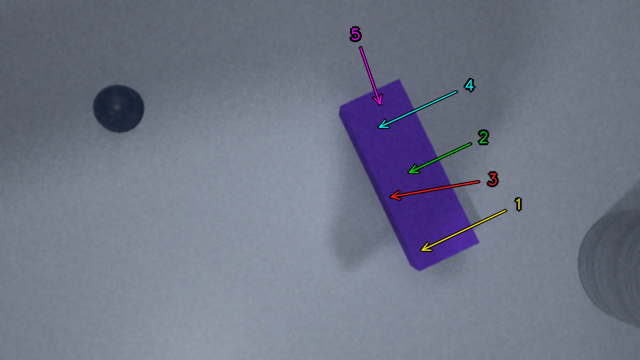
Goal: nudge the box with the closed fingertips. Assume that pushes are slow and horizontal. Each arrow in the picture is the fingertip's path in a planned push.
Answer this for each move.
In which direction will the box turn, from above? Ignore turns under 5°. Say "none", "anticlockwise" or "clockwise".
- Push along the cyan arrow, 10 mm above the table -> anticlockwise
